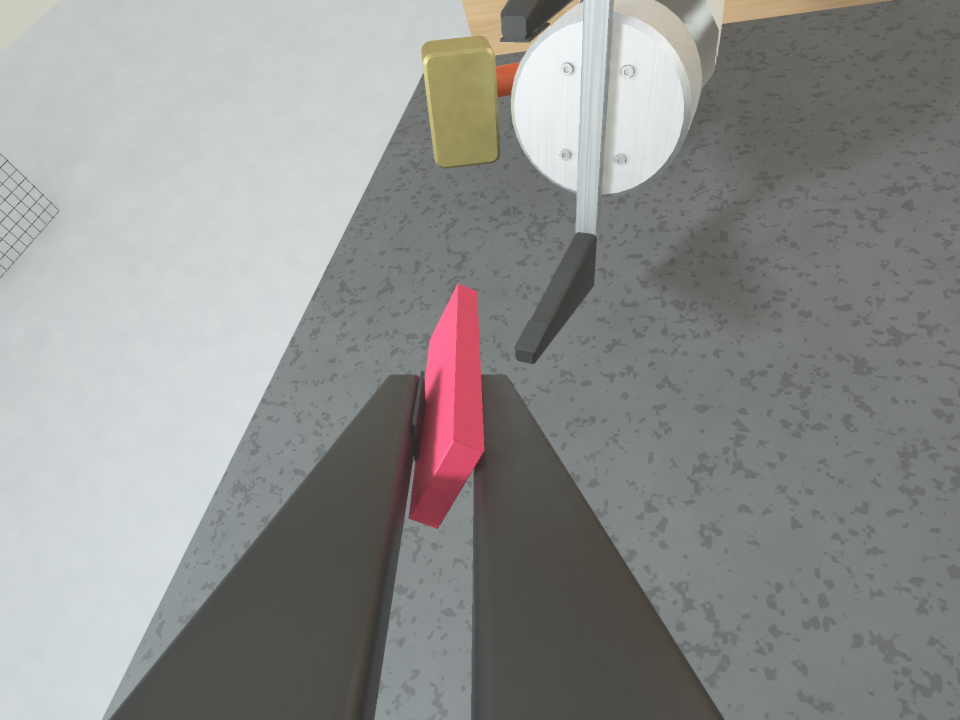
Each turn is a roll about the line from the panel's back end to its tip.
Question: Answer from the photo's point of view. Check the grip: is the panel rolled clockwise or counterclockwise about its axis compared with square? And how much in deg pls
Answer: 26° clockwise

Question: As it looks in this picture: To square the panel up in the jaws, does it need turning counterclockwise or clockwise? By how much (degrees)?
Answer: 26° counterclockwise

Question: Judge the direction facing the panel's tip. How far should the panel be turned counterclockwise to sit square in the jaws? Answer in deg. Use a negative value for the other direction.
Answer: -26
